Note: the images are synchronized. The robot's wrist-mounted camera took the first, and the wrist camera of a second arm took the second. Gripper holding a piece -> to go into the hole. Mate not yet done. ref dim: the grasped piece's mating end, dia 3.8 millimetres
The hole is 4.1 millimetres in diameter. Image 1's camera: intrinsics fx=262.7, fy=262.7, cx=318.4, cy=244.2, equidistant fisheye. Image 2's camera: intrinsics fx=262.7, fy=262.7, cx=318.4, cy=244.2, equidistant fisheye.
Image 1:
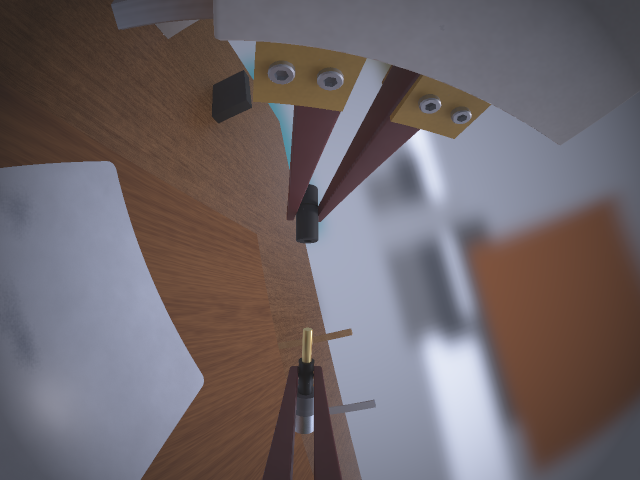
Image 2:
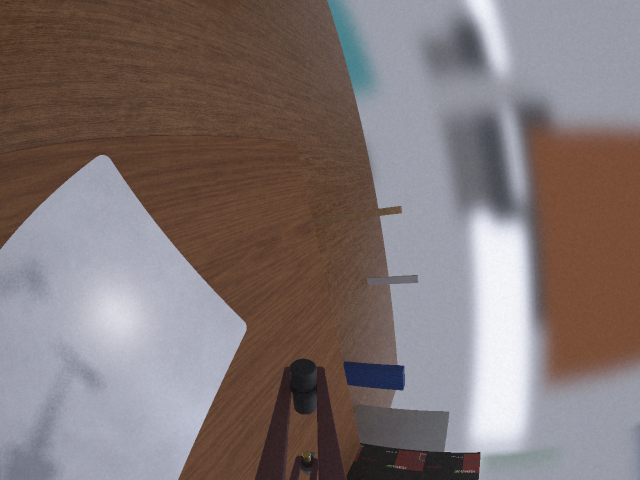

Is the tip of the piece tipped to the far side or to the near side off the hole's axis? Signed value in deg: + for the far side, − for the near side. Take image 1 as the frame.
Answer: -15
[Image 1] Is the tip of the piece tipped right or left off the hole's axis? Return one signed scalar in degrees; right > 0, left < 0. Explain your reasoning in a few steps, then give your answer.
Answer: Tip at [307, 329]
30 mm back along its center line: [305, 394]
If it were straight, that would be at [309, 403]
The difference has a component of 4.0 px left
At about 2.51 px/mm, that's 4.0 / 2.51 = 1.6 mm
Its tail end leans asin(1.6 / 30) = 3° that way, so its tip points right
Answer: 3
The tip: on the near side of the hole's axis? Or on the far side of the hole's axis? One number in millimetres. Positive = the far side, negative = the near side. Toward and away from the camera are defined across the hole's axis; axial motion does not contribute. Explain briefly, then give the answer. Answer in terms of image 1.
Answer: Image 1: tip at [307, 329], hole at [307, 241]
Image 2: tip at [306, 454], hole at [305, 406]
Let g be the gap along the axis, d the offset away from image 1's camera, and s the offset to the right in image 1
s ≈ 0.0 mm
In image 1 it looks 33.1 mm out along the axis: 0.97 g + 0.24 d = 33.1
In image 2 it looks 25.7 mm out along the axis: 0.6 g - 0.77 d + 0.2 s = 25.7
Solving: g = 35.5 mm, d = -5.7 mm
Answer: -5.7
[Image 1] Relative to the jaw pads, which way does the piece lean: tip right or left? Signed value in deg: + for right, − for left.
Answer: 4
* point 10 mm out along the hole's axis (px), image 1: [307, 265]
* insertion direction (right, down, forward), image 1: [-0.01, -0.98, 0.22]
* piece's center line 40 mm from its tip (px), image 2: [308, 466]
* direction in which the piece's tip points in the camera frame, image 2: [0.01, -0.84, -0.54]
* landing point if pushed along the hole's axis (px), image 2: [302, 416]
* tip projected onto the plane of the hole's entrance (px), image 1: [307, 237]
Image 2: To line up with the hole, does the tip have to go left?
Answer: no
